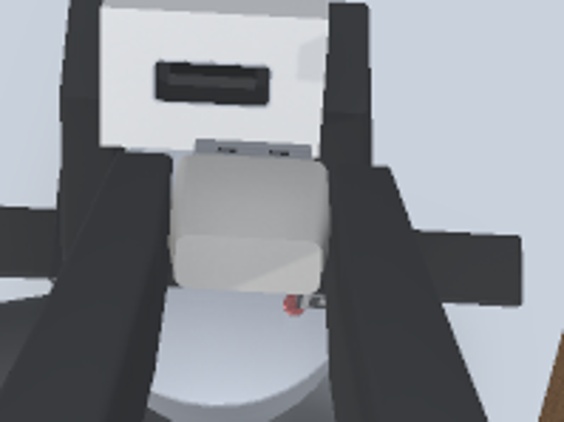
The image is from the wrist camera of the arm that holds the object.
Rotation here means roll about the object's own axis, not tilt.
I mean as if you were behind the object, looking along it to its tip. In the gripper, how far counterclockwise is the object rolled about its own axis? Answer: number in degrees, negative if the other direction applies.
0.0
